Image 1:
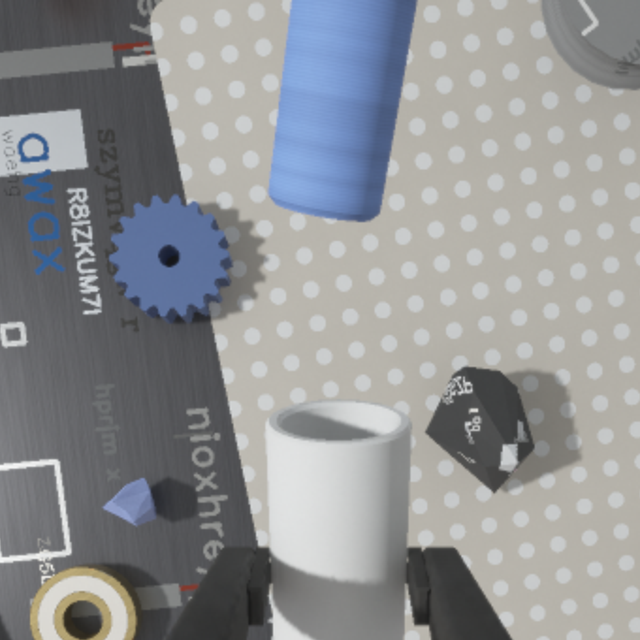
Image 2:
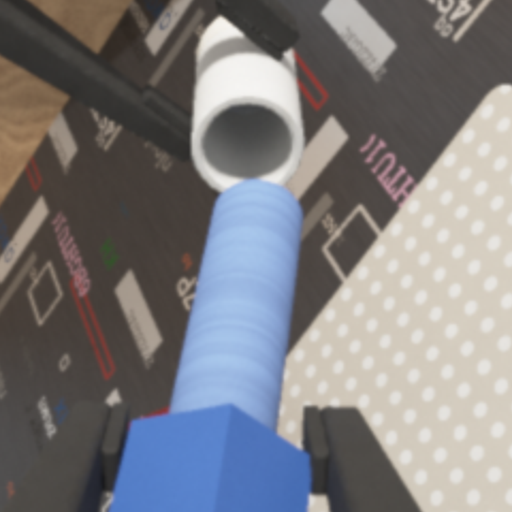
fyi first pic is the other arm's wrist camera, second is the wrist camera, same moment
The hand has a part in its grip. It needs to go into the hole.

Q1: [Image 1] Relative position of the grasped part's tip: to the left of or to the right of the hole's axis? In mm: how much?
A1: Left, 1.8 mm

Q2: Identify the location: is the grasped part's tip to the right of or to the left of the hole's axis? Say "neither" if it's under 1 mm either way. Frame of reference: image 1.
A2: Left

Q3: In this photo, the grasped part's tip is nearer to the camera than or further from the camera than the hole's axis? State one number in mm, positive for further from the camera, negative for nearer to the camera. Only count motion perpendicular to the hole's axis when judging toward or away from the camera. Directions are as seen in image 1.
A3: +0.2

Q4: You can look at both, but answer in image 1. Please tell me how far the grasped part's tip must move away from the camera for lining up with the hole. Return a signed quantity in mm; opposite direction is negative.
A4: -0.2

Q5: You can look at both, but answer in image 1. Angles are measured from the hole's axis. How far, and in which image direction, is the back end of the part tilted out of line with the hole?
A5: 9° to the right
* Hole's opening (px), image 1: (338, 419)
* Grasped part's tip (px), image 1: (323, 210)
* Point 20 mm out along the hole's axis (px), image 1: (338, 259)
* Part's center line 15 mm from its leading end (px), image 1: (344, 68)
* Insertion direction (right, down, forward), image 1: [0.00, 0.89, 0.45]
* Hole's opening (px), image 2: (247, 148)
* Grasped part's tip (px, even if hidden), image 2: (258, 214)
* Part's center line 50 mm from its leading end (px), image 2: (216, 463)
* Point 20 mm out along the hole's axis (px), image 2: (249, 204)
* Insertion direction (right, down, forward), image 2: [0.01, -0.64, 0.77]
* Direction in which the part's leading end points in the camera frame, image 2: [0.13, -0.72, 0.68]
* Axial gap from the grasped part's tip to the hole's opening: 25.4 mm
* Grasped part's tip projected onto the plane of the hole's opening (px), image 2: (255, 140)
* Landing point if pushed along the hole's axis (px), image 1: (324, 419)

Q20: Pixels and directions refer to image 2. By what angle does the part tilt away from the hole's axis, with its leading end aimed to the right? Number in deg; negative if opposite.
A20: +7
